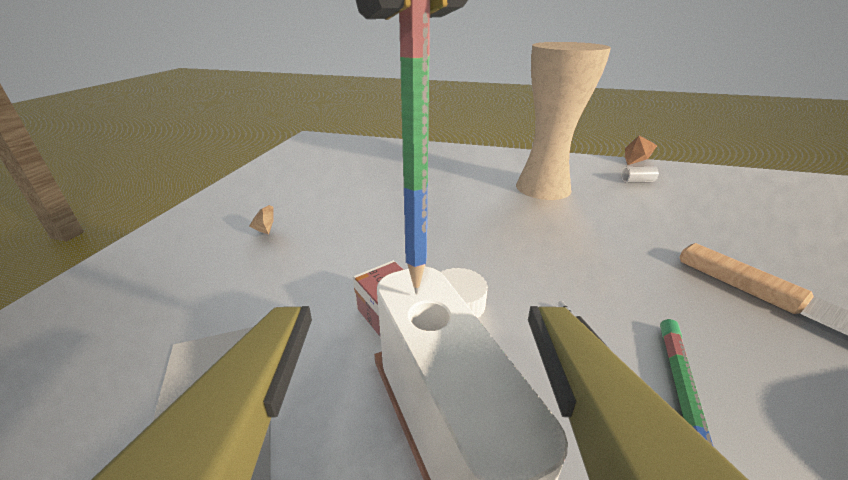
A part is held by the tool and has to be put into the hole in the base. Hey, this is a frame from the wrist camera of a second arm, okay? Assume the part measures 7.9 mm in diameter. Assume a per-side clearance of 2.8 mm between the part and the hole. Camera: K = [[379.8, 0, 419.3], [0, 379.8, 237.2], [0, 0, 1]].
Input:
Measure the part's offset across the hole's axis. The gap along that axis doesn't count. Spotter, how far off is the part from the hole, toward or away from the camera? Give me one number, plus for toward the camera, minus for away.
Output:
-9.3 mm

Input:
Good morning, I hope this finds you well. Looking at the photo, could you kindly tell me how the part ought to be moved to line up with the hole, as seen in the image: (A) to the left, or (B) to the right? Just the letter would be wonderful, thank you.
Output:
B

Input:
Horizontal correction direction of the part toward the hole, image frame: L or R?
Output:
R

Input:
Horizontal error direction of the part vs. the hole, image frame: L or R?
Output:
L
